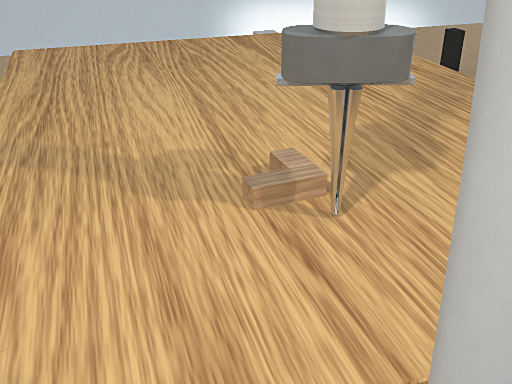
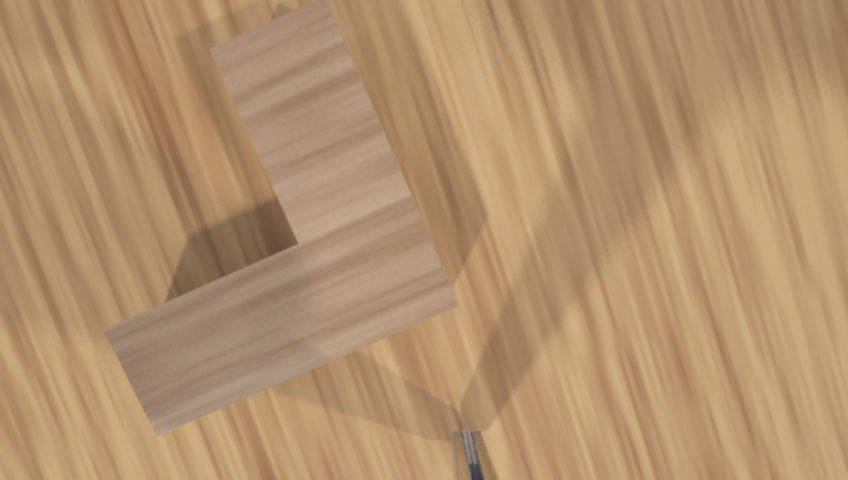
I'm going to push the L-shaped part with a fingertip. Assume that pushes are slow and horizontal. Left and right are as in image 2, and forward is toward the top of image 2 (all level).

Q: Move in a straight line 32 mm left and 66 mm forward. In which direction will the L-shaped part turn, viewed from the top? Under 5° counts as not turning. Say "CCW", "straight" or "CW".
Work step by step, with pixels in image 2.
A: The push goes from (466, 443) to (340, 192).
In image 2, it goes mostly up.
The center of mass is at (305, 241). Projected to the push's height, it's at (312, 240).
The push's line passes right of the center of mass.
Pushing up, right of the center of mass, turns it counterclockwise.
Answer: CCW
